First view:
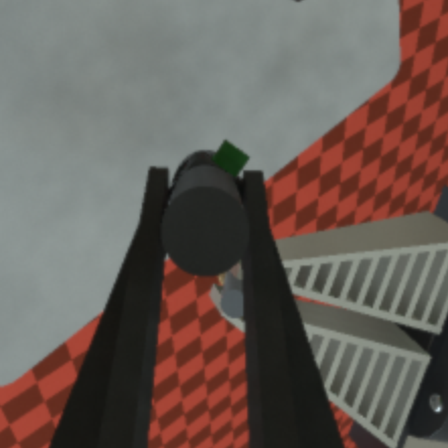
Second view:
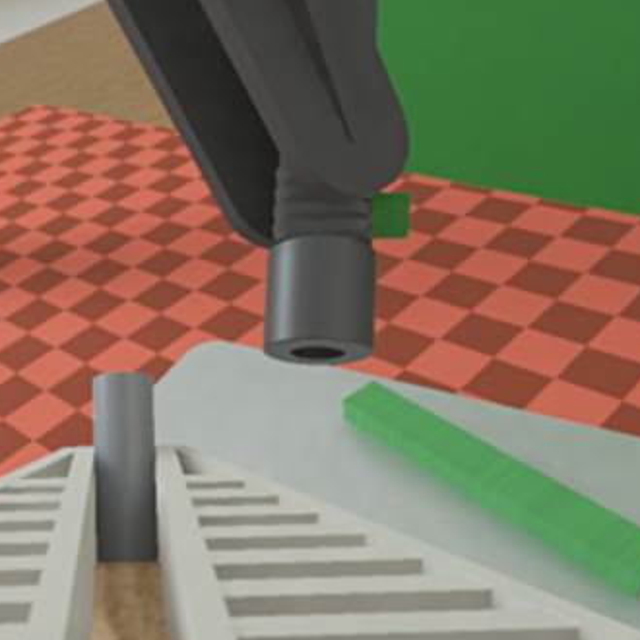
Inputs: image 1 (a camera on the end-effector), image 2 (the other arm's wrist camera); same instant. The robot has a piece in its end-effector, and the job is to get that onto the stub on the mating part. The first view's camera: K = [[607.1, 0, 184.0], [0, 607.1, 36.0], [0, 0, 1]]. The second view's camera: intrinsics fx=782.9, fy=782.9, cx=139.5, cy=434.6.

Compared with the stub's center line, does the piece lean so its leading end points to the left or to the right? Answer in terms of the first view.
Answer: left
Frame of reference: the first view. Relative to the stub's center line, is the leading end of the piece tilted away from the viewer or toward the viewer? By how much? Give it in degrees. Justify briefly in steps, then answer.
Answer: If it were straight, the piece would be seen about 13° from end-on
It's seen about 7° from end-on
Its rear end leans 13 - 7 = 6° toward the viewer, so its leading end points away from the viewer
Answer: away, 6°
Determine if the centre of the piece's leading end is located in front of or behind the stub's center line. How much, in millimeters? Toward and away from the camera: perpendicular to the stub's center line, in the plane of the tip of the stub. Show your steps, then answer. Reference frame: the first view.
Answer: The first view: leading end at (206, 182), stub at (234, 304)
The second view: leading end at (317, 353), stub at (123, 379)
Let g be the gap along the axis, d the offset away from the first view's camera, and s the offset to the right in the first view
s ≈ -15.6 mm
In the first view it looks -29.4 mm out along the axis: 0.37 g + 0.92 d + 0.1 s = -29.4
In the second view it looks 3.6 mm out along the axis: 0.97 g + 0.03 d + 0.26 s = 3.6
Solving: g = 8.9 mm, d = -33.9 mm
Answer: in front, 33.9 mm
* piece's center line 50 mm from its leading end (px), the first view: (205, 214)
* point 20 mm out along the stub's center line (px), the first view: (230, 335)
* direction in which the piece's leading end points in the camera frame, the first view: [0.04, 0.11, 0.99]
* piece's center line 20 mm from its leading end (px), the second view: (322, 235)
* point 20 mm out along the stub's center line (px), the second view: (119, 240)
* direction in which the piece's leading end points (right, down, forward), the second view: [-0.07, 0.99, -0.13]
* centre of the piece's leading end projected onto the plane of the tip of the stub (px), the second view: (321, 408)
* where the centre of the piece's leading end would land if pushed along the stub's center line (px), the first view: (209, 175)
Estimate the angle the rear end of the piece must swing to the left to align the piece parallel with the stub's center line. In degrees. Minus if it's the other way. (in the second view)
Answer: 6
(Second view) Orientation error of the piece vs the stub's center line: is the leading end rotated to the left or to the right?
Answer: left
